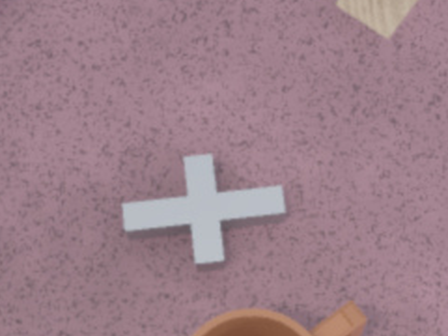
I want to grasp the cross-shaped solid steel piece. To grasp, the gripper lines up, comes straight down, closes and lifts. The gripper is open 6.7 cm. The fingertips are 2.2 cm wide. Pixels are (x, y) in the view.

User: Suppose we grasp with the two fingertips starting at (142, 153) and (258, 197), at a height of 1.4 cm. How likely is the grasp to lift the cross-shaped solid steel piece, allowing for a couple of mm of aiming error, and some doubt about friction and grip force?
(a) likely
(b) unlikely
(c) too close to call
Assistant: b
